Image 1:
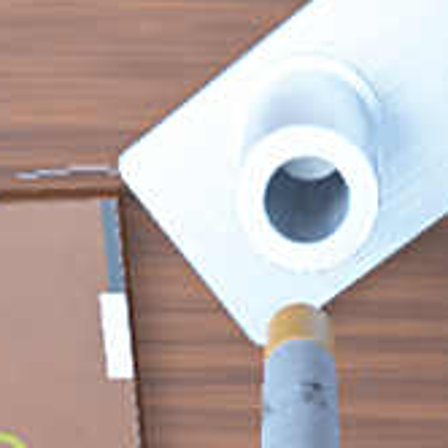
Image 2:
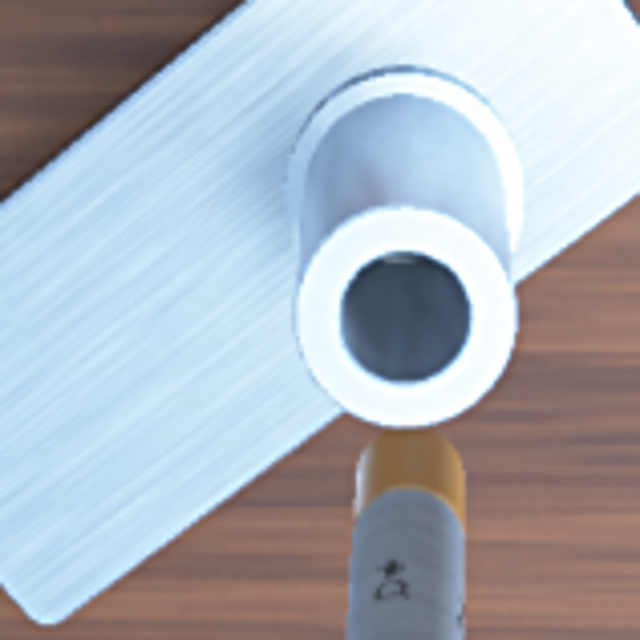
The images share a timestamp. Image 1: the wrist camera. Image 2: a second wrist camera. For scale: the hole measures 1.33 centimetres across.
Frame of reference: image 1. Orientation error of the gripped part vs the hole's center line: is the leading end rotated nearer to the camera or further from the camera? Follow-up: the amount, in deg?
0 deg
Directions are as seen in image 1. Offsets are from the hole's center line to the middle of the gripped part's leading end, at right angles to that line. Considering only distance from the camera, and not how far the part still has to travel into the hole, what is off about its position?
It is too far from the camera
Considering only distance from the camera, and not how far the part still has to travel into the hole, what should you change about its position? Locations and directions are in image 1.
Move it closer to the camera
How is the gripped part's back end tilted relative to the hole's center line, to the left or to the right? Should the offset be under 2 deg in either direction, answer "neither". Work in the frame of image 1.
neither
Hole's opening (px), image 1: (306, 201)
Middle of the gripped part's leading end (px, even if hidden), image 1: (300, 333)
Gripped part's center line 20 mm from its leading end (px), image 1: (300, 390)
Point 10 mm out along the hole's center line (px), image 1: (305, 220)
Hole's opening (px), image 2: (404, 319)
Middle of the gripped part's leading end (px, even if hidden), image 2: (410, 472)
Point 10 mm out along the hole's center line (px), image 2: (405, 356)
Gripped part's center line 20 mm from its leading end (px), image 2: (407, 571)
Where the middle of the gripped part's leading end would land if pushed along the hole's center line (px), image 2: (408, 282)
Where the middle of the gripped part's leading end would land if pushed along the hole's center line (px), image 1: (304, 226)
